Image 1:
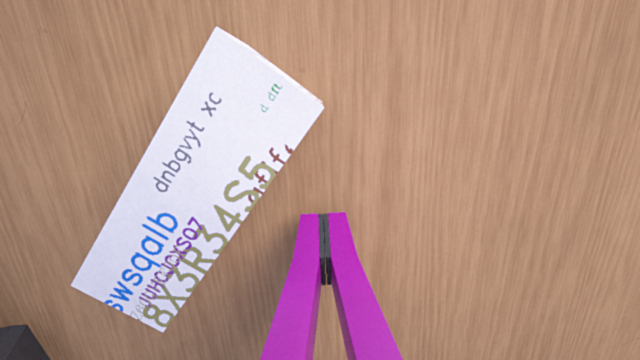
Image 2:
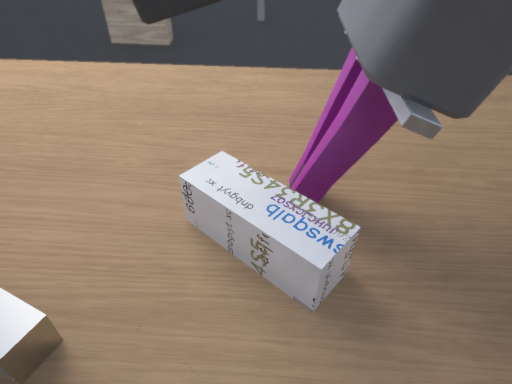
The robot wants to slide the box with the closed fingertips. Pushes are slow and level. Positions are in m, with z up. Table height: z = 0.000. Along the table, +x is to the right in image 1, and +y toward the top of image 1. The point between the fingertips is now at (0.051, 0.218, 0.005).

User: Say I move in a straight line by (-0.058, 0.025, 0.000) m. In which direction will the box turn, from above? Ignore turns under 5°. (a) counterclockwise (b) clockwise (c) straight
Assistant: b

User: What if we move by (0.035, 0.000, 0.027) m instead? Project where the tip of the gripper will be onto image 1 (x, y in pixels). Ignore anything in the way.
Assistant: (440, 269)

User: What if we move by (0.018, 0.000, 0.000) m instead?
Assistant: (369, 227)

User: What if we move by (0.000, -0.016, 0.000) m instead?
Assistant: (323, 263)

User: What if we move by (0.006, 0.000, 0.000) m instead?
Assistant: (337, 228)

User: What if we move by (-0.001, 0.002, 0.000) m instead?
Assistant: (320, 224)
